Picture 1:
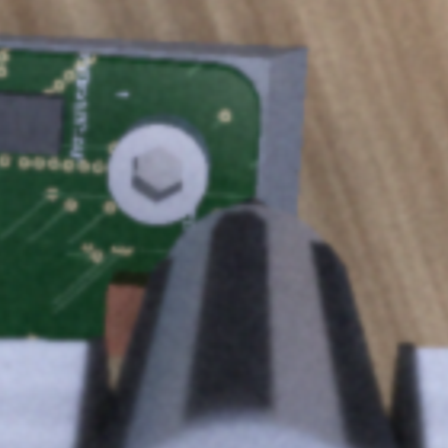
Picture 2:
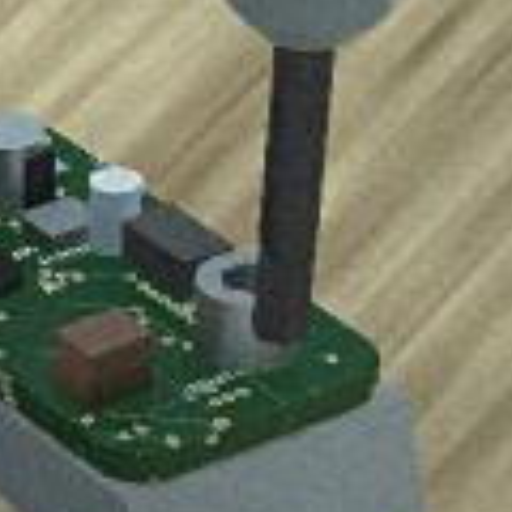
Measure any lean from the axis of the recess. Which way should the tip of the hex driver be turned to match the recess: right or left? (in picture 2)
Right
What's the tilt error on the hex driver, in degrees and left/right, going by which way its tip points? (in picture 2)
2° left
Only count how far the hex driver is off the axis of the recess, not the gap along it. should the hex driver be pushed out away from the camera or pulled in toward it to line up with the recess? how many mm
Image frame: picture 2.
pushed out away from the camera, 10.3 mm
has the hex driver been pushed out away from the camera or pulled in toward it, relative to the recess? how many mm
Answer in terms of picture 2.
pulled in toward the camera, 10.3 mm
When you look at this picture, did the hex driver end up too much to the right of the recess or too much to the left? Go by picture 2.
right
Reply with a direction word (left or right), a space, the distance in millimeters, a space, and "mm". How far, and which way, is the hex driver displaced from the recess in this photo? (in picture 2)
right 3.0 mm
